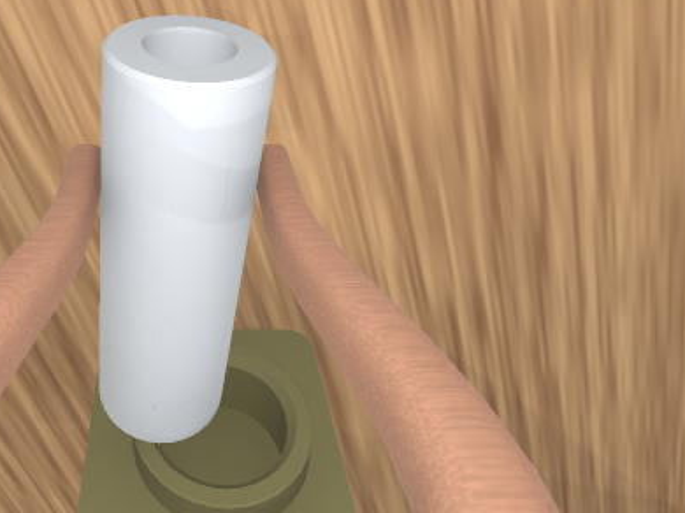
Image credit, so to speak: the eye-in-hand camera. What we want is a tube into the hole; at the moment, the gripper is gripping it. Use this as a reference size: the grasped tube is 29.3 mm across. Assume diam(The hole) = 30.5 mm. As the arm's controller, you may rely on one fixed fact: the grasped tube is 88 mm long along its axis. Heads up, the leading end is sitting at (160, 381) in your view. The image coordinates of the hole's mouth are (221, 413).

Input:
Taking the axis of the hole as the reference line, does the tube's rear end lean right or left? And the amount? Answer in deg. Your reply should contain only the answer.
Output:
4° right
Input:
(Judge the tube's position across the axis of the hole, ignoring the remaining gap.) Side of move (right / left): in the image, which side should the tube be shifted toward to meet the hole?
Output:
Right
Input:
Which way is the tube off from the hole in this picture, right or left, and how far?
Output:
Left, 14 mm
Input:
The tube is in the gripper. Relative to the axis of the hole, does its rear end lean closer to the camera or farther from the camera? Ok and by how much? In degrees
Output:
4° closer
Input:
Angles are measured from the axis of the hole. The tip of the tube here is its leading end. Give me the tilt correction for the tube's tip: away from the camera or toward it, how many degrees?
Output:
Toward the camera, 4°
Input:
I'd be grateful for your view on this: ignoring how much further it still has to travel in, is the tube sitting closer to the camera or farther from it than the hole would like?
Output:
farther
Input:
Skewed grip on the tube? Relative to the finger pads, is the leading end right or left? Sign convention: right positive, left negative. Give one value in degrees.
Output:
-4
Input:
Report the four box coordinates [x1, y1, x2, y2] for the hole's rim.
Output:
[156, 360, 287, 478]
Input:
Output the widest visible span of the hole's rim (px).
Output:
133
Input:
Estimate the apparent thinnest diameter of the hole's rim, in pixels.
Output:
117
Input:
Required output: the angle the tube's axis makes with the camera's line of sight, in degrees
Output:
36
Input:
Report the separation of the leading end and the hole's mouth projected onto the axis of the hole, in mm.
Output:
4
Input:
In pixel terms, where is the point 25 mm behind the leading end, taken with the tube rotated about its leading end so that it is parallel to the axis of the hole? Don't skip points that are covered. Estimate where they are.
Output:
(159, 301)
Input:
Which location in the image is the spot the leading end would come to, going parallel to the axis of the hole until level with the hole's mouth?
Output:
(161, 392)
